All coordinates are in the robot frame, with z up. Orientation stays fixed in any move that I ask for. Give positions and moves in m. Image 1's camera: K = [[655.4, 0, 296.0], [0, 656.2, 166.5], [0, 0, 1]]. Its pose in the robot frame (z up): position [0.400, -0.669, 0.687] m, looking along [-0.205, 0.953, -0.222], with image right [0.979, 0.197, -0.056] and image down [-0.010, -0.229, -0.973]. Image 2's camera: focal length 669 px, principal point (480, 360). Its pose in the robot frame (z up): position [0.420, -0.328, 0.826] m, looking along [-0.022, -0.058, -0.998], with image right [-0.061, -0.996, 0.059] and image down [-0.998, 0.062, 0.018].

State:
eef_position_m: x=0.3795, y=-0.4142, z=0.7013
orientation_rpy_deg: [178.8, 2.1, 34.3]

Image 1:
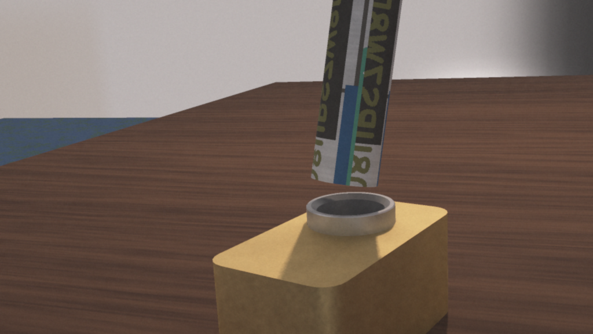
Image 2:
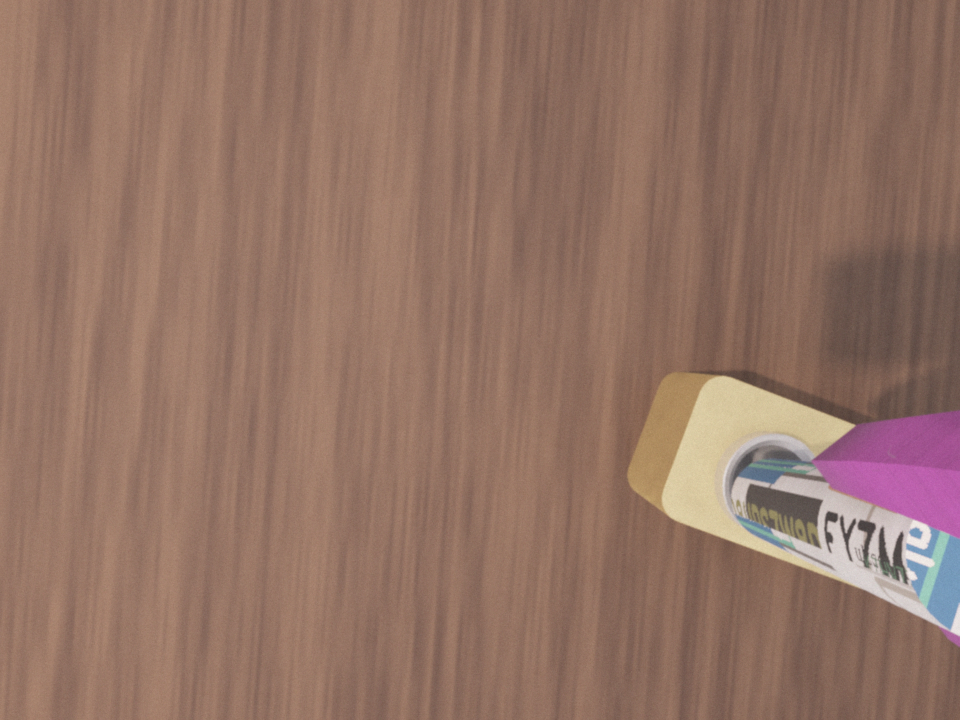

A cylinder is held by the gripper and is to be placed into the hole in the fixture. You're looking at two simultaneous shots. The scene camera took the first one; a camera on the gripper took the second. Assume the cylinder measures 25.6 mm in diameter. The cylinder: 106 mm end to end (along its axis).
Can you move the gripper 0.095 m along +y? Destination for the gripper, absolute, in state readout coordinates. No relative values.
x=0.3795, y=-0.3192, z=0.7013
